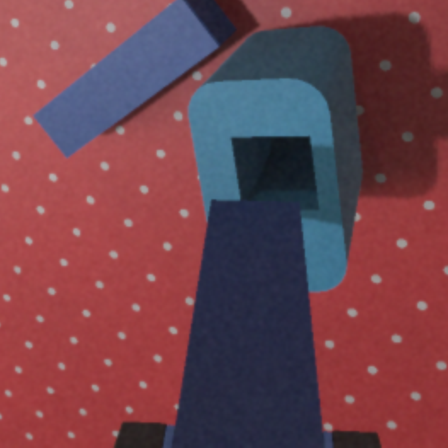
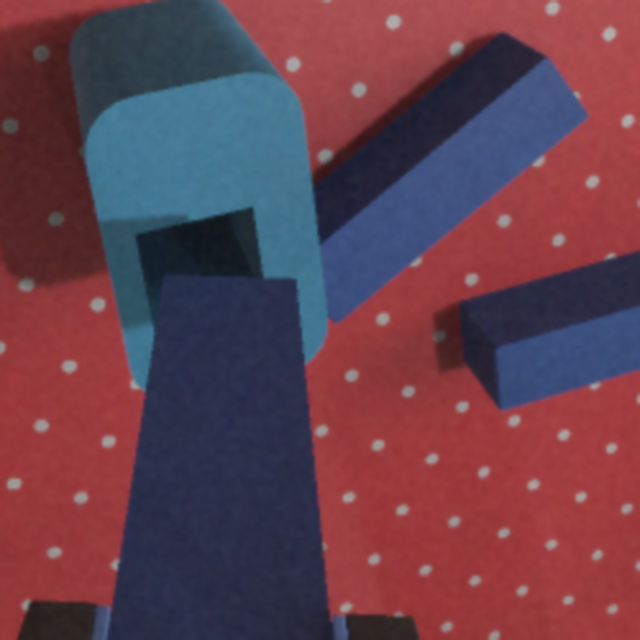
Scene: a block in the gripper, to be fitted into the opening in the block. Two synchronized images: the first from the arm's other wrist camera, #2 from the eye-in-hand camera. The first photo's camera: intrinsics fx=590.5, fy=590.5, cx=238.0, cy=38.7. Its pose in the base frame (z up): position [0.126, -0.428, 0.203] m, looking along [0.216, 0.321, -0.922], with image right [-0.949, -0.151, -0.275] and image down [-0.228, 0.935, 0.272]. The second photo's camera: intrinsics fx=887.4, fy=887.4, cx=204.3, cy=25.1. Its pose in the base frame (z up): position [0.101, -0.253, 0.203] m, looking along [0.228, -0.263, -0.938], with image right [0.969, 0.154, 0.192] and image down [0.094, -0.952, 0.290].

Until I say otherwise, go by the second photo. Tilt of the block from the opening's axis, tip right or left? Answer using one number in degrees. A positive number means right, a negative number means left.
+13

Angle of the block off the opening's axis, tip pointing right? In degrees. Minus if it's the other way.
+13

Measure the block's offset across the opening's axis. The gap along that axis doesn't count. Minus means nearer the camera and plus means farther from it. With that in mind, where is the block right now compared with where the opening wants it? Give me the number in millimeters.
-4 mm

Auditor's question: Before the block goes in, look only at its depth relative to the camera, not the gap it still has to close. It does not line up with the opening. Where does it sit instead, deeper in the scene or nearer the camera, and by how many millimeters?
Nearer the camera, 4 mm

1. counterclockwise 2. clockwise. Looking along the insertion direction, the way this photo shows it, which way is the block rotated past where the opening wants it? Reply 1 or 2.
2

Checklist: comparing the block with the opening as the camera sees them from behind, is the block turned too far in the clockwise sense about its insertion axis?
Yes

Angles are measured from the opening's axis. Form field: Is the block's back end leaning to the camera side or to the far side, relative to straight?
The back end leans 4° to the camera side.
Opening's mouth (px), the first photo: [274, 173]
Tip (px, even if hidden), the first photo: [254, 237]
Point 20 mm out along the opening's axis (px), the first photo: [257, 212]
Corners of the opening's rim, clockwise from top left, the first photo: [230, 137], [310, 135], [319, 210], [241, 208]
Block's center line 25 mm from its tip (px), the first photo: [252, 312]
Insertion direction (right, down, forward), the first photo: [0.28, -0.27, 0.92]
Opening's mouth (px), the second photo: [203, 271]
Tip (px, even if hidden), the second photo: [229, 331]
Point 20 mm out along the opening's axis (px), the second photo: [226, 337]
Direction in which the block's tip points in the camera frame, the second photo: [0.04, -0.29, 0.96]
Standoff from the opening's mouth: 24 mm
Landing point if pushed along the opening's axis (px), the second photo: [201, 252]
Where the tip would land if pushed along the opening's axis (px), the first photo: [276, 187]
